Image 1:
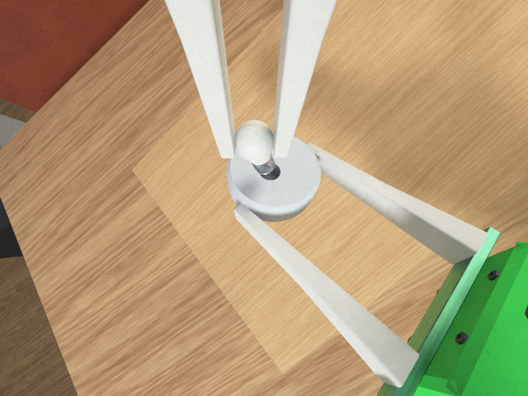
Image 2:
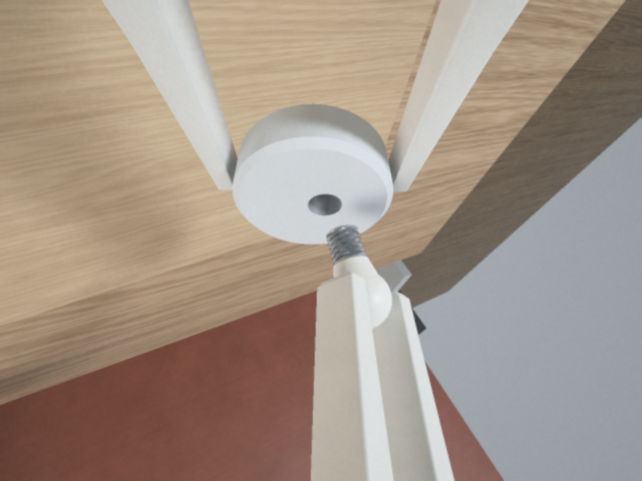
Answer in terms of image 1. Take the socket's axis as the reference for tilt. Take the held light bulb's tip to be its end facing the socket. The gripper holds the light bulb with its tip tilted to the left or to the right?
The tip is tilted to the right.
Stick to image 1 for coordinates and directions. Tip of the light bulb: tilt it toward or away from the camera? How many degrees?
Toward, 6°
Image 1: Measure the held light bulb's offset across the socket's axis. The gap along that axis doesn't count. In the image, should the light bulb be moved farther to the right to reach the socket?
Yes
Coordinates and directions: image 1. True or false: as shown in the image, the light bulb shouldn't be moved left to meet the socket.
True
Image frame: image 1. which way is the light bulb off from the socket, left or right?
left
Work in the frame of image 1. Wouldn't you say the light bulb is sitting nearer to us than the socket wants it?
Yes
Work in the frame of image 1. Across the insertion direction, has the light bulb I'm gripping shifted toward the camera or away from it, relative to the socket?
It has shifted toward the camera.
